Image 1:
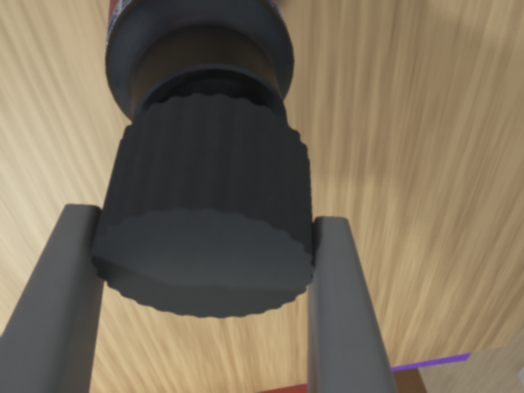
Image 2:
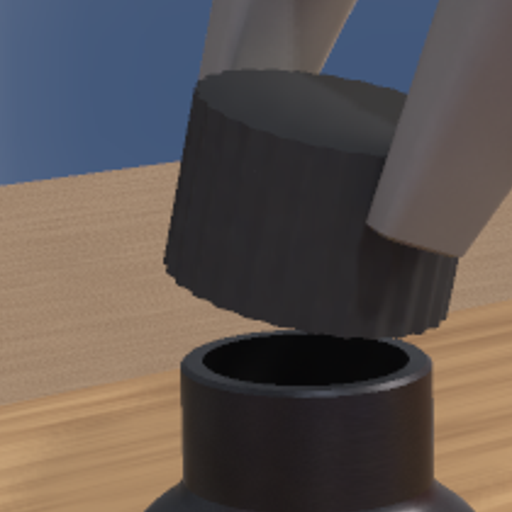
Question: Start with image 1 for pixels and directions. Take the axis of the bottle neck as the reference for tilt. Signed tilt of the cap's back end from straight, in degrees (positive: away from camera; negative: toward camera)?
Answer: +6°

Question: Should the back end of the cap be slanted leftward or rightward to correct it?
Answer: It should be slanted rightward.
